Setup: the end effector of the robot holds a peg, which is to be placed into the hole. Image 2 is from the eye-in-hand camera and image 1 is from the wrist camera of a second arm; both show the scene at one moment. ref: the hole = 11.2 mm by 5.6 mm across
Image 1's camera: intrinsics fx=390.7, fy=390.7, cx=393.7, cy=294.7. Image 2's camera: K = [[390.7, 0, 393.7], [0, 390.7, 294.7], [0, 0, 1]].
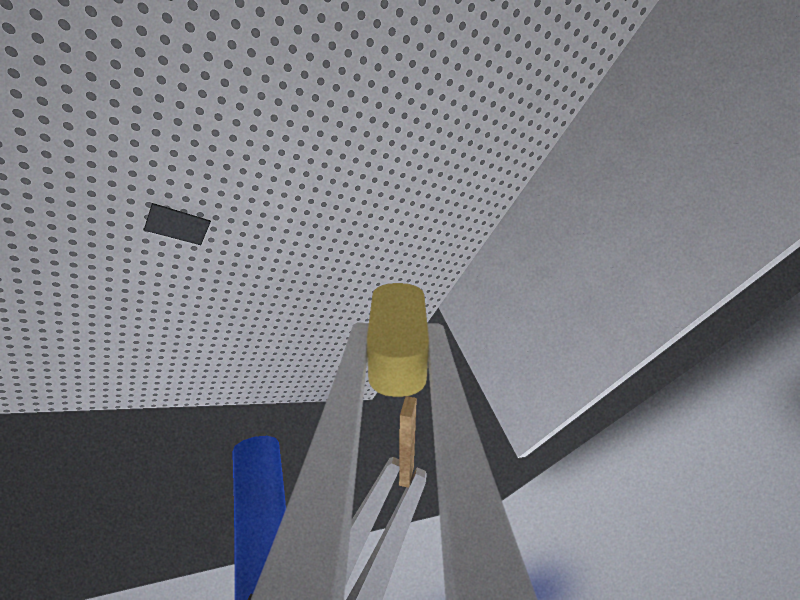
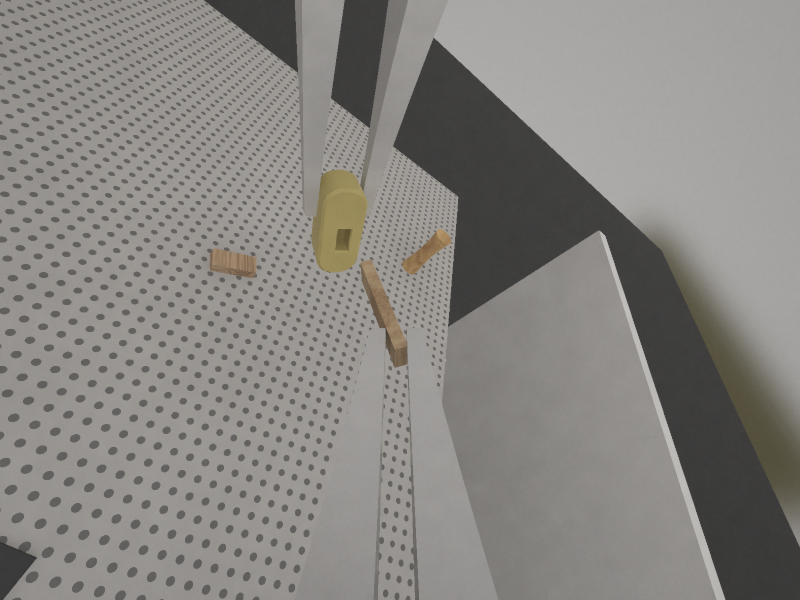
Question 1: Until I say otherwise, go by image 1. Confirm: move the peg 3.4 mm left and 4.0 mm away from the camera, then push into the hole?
No. Roll the peg 12.8° clockwise, as seen from its tail end. Then make that move, and push it straight in.

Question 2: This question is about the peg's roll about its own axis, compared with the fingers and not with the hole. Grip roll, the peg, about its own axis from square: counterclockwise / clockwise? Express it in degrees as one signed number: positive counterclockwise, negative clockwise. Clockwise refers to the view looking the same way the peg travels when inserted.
-0.6

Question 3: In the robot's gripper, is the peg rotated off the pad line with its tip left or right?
Left
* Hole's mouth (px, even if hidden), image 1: (400, 348)
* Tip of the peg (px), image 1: (408, 406)
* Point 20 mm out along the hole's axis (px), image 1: (399, 390)
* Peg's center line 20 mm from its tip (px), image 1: (407, 442)
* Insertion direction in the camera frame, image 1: [0.00, -0.86, -0.51]
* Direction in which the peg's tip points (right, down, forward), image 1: [0.00, -0.86, -0.51]
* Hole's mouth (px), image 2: (343, 241)
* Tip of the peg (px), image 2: (366, 270)
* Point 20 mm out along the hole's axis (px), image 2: (353, 271)
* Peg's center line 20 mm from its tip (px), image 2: (381, 307)
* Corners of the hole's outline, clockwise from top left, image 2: (338, 230), (351, 230), (347, 251), (335, 251)
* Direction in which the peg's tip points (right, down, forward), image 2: [-0.31, -0.69, 0.65]
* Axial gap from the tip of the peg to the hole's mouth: 24.2 mm
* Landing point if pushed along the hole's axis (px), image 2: (351, 233)
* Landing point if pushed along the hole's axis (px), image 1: (410, 355)

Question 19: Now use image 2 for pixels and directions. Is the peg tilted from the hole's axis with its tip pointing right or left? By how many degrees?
0.3° left

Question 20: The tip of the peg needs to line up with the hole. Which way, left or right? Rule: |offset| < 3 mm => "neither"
Left

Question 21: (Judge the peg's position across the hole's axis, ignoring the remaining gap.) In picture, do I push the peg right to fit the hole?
No

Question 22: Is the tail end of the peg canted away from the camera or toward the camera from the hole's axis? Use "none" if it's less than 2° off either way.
none
